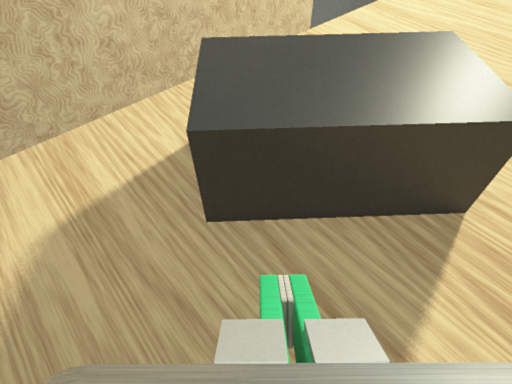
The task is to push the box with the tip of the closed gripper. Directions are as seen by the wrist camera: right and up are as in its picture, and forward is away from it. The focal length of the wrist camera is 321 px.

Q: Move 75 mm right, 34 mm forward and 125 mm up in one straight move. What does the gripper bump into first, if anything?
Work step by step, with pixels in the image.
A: Path of the gripper's tip: (282, 295) to (419, 38)
Height above the table: 36 mm to 91 mm
After 78 mm, a finger hits the box at (343, 129).
Answer: The box
